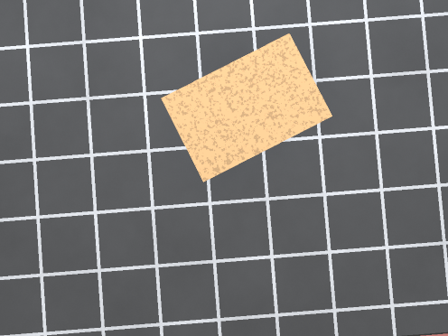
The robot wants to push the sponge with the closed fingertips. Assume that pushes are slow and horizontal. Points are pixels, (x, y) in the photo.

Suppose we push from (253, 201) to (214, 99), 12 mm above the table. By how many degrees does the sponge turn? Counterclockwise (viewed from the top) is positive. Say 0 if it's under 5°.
-45

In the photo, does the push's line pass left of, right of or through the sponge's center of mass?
Left of it

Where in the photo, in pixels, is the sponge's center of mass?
(246, 109)
